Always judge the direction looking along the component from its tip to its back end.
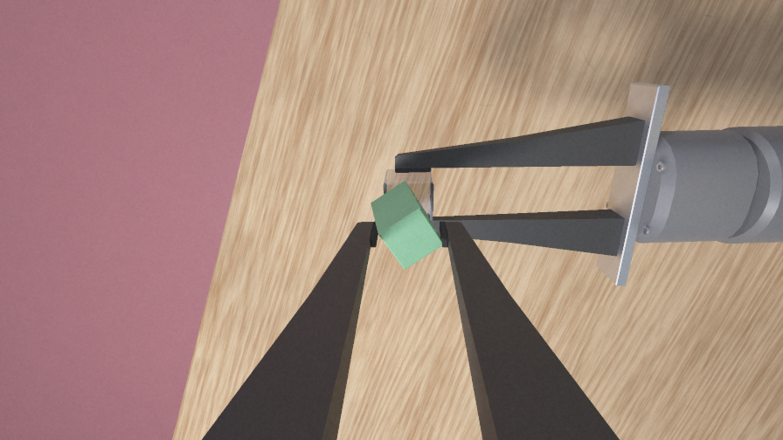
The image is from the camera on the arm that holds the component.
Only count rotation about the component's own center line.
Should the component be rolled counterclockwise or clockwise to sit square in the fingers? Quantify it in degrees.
counterclockwise, 32 degrees
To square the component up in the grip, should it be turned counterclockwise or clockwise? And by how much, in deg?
counterclockwise, 32 degrees
